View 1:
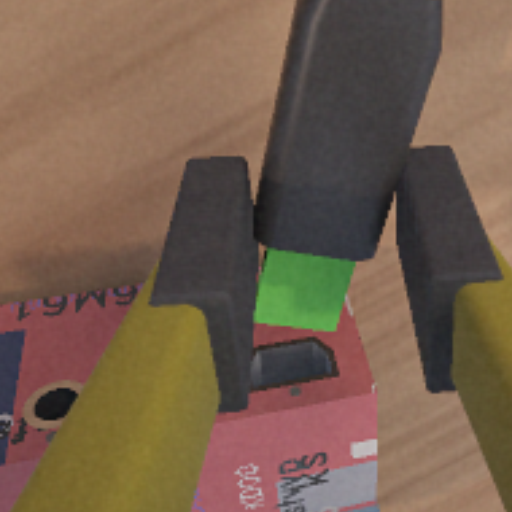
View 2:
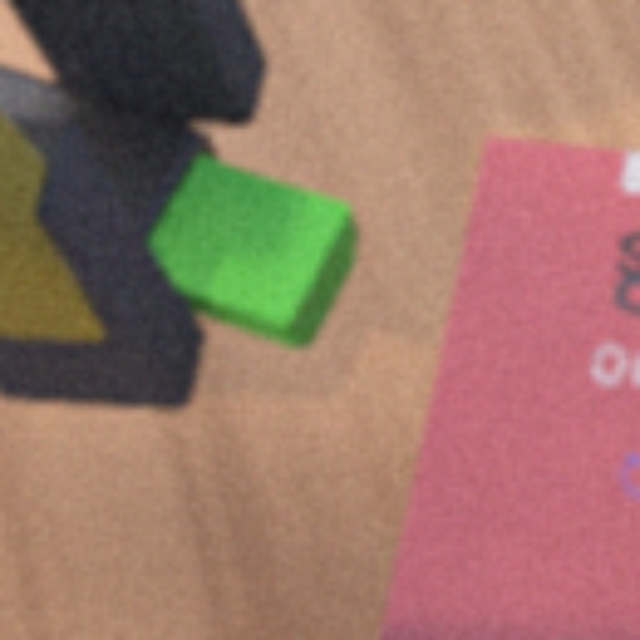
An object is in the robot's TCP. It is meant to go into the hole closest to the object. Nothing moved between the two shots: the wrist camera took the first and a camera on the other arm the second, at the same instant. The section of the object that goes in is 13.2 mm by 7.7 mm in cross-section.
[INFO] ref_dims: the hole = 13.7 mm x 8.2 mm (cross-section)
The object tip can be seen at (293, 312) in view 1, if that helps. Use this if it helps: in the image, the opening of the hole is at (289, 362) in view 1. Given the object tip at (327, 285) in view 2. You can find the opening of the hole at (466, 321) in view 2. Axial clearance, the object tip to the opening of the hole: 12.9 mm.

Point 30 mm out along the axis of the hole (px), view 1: (275, 226)
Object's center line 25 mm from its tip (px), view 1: (327, 184)
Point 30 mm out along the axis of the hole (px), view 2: (140, 284)
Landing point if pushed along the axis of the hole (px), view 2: (468, 302)
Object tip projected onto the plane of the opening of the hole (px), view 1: (298, 365)

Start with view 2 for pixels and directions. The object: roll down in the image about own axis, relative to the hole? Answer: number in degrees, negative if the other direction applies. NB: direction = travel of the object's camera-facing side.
8

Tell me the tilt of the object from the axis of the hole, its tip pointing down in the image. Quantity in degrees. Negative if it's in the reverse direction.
12

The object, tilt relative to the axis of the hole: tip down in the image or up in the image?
Down

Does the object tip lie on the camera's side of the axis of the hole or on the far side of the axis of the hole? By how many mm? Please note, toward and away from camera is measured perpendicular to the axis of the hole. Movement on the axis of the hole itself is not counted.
0.1 mm to the camera's side

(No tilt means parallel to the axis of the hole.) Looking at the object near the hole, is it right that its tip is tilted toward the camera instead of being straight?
Yes

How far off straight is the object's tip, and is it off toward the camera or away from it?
9°, toward the camera

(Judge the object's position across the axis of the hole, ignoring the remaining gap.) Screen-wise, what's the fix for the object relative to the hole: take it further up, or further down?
Take it further down on the screen.

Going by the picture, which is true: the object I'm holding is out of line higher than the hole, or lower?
higher

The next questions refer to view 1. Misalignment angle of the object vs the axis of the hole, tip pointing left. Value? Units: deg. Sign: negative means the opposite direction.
15

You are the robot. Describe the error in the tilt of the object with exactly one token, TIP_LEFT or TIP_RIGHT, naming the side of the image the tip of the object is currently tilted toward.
TIP_LEFT

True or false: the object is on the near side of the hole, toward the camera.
True
